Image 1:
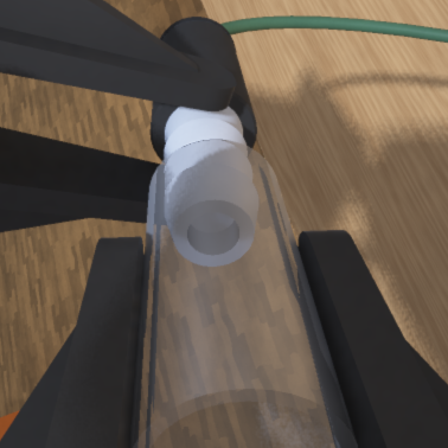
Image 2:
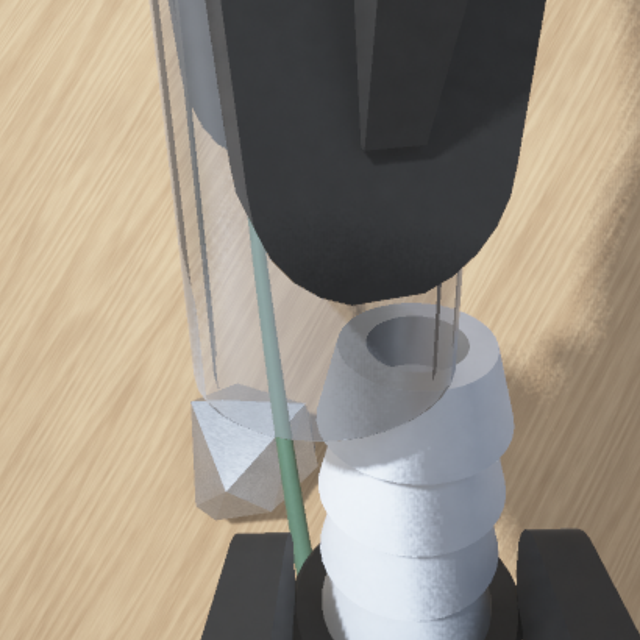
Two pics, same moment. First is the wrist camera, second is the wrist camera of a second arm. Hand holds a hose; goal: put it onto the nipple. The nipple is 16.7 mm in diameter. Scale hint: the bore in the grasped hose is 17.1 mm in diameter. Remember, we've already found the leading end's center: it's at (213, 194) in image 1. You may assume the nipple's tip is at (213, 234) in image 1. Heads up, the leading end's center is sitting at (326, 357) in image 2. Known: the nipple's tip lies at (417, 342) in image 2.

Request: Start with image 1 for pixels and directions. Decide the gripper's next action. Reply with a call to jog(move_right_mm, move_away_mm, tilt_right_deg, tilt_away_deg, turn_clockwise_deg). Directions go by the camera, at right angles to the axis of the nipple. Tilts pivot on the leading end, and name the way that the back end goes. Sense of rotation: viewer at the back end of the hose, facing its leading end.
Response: jog(-0.7, 7.6, 0, 0, 0)
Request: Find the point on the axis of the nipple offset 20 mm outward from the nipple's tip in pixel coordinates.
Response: (224, 352)
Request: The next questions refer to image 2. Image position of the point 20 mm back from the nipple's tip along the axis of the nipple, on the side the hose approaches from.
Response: (428, 94)
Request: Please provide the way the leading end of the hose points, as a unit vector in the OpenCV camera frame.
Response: [-0.01, 0.91, 0.41]
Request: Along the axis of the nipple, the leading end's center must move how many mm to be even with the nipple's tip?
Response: 0 mm
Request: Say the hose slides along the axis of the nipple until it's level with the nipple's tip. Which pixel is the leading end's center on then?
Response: (326, 358)
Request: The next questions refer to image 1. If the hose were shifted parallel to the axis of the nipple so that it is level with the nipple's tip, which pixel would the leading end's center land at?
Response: (213, 193)
